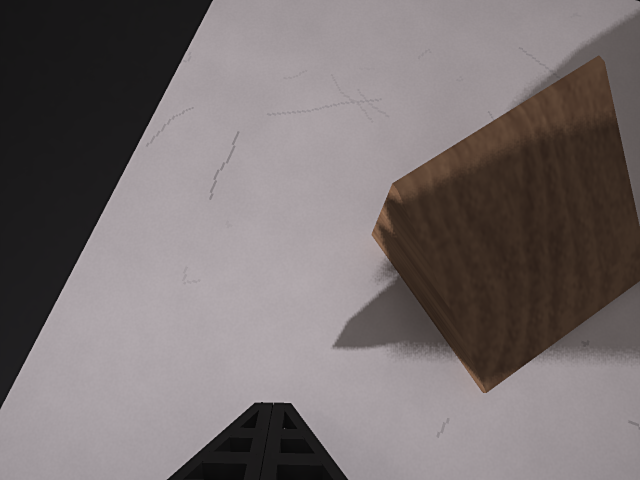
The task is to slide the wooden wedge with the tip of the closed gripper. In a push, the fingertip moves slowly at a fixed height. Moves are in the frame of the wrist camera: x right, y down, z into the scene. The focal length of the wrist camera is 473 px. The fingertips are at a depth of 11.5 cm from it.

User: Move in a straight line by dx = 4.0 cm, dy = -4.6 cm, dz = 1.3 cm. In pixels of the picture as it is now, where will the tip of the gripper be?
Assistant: (427, 224)

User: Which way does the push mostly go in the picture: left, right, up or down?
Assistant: up

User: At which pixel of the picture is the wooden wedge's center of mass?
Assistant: (507, 219)

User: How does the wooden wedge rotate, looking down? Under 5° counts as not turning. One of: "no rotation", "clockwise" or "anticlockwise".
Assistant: clockwise

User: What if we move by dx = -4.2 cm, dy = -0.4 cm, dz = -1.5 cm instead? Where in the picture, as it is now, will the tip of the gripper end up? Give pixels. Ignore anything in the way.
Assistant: (68, 417)

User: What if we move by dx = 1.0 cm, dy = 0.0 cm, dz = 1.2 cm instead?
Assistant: (313, 393)

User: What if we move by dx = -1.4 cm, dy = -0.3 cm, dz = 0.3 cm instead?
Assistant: (219, 391)
